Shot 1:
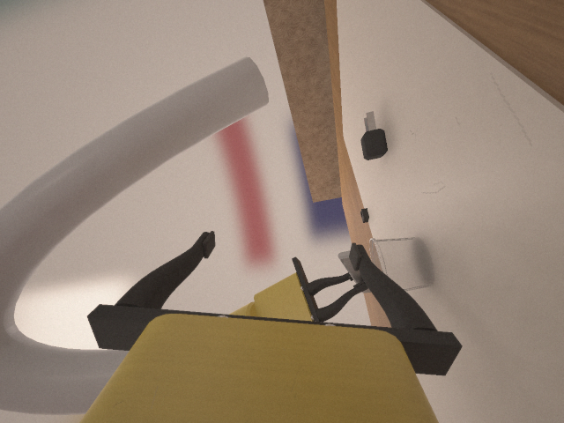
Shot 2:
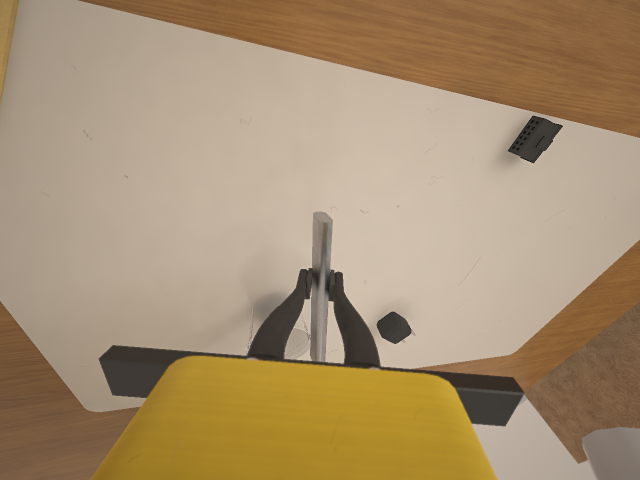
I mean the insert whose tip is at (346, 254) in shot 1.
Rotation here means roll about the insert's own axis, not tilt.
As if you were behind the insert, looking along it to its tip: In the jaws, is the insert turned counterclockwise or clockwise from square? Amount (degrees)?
Counterclockwise, 18 degrees
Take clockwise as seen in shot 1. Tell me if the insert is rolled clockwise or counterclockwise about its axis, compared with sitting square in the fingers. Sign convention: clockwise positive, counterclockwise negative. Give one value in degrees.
18
